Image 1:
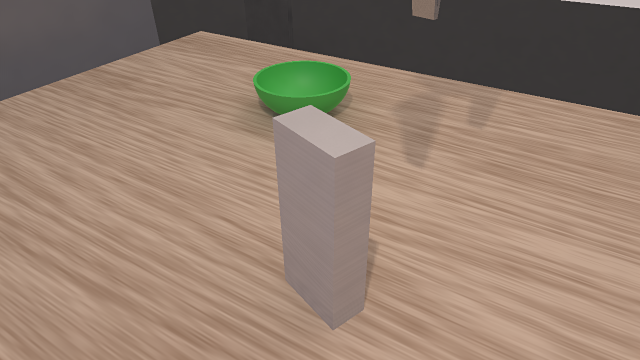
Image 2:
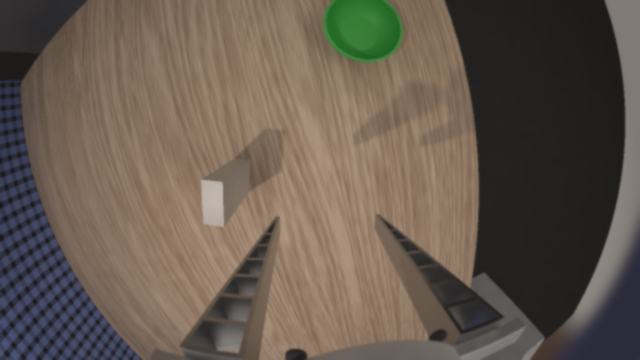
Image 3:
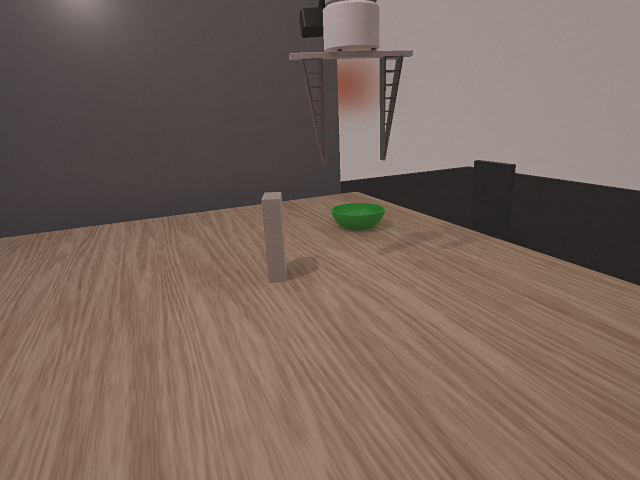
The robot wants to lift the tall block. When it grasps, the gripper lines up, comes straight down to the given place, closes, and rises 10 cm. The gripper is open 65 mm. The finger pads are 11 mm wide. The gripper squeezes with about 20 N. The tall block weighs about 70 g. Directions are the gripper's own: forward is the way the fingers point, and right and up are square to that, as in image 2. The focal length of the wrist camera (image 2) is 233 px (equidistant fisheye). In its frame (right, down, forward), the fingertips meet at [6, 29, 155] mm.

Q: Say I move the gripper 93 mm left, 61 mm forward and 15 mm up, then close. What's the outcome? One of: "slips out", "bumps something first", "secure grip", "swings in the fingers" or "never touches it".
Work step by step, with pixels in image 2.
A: Open fingertips: [193, 180] and [256, 179]
Their height above the table: 67 mm
Way in: clear.
The fingers overlap it by 29 mm from their tips.
Width at the pads: 20 mm
Once gripped, the pads press on it head-on.
Weight: about 70 g
Center of mass: [229, 187], 13 mm horizontally from the middle of where it's gripped
The pads can hold that.
Answer: secure grip

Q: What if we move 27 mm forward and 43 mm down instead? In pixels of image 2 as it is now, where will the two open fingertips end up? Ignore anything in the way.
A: [287, 254] and [362, 251]

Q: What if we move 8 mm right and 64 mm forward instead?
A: [295, 193] and [364, 192]

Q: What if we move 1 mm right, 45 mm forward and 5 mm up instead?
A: [286, 194] and [362, 193]

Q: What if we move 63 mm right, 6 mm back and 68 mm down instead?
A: [365, 298] and [435, 288]
